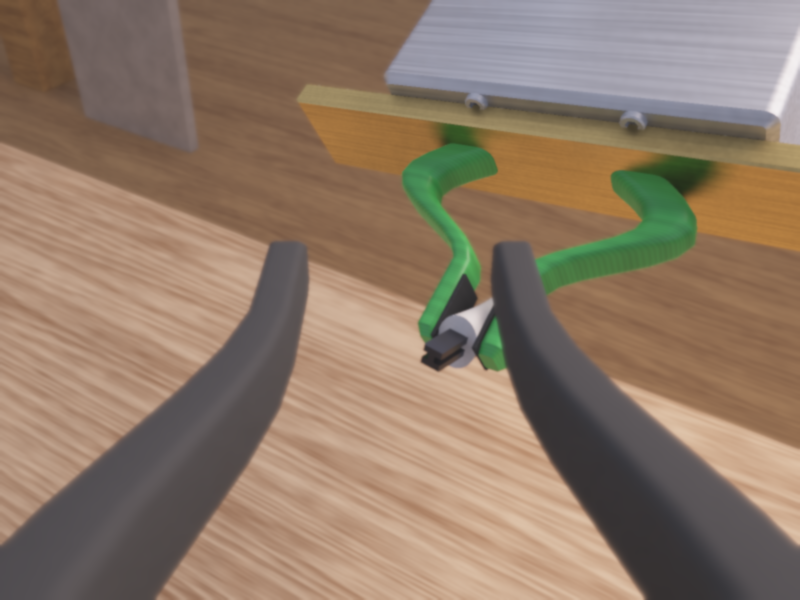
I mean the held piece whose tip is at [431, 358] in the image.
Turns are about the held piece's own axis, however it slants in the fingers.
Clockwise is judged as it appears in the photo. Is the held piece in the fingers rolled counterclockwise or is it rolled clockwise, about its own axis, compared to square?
Clockwise
